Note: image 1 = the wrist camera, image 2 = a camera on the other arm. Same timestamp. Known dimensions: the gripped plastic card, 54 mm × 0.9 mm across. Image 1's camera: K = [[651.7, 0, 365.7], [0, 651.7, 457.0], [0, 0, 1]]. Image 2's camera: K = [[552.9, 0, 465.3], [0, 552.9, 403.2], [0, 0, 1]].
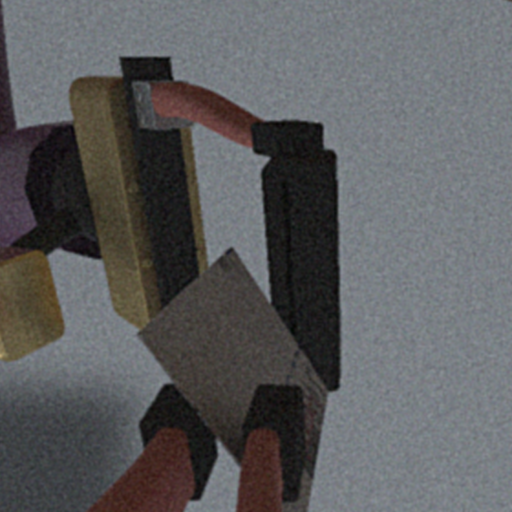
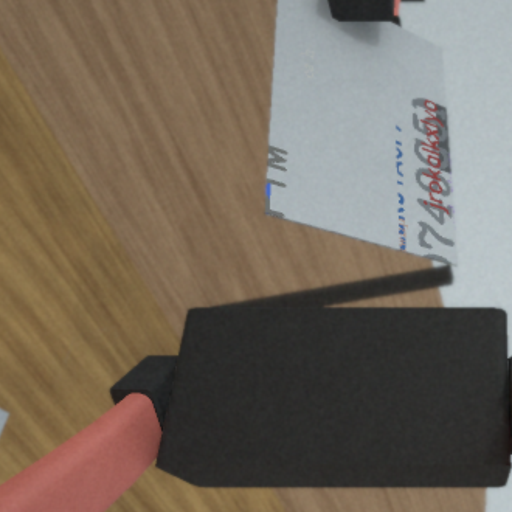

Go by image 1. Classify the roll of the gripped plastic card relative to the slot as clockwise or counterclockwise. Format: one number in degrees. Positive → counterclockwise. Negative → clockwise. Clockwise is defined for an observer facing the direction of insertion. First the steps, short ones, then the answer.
Across its leading end, its midline runs from (233, 250) to (325, 388)
Matched to the slot, that would run from (276, 238) to (286, 398)
So it's rolled about 31° counterclockwise
Answer: 31
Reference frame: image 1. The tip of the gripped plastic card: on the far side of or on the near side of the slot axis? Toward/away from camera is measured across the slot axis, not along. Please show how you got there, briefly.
Image 1: leading end at (281, 322), slot at (289, 269)
Image 2: leading end at (369, 242), slot at (324, 322)
Let g be the gap along the axis, d the offset away from image 1's camera, and s the offset to the right in image 1
s ≈ 1.7 mm
In image 1 it looks 16.4 mm out along the axis: 0.28 g + 0.96 d - 0.01 s = 16.4
In image 2 it looks 22.5 mm out along the axis: 0.88 g + 0.26 d - 0.4 s = 22.5
Solving: g = 23.3 mm, d = 10.3 mm
Answer: far side
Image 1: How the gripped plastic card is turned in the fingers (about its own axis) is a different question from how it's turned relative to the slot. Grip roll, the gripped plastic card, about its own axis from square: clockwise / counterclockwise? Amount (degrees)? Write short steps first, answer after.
Across its leading end, its midline runs from (233, 250) to (325, 388)
Square in the fingers, that would run from (277, 238) to (285, 398)
So it's rolled about 31° counterclockwise
Answer: counterclockwise, 31°
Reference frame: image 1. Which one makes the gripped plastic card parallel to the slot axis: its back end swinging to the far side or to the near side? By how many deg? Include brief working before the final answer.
If it were straight, the gripped plastic card would be seen about 21° from end-on
It's seen about 18° from end-on
Its back end leans 21 - 18 = 3° to the near side, so its leading end points to the far side
Answer: far side, 3°
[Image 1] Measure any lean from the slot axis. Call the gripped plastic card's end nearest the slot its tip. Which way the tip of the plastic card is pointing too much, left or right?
It points too much to the right.
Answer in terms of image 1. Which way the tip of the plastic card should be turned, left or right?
It should be turned to the left.
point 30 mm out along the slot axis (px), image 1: (282, 297)
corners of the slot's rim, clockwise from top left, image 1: (281, 183), (287, 183), (297, 344), (291, 345)
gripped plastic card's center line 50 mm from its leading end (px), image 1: (255, 381)
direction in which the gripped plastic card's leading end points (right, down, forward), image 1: [0.02, -0.47, 0.88]
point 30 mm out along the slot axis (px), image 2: (334, 225)
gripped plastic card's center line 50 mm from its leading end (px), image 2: (367, 98)
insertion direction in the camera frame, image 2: [0.00, 0.93, -0.36]
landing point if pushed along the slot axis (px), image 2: (363, 319)
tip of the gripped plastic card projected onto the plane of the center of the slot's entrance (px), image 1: (287, 299)
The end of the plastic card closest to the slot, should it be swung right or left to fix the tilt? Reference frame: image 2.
It should be swung left.
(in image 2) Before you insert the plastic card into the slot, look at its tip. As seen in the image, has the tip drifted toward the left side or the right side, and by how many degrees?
The right side, 4 degrees
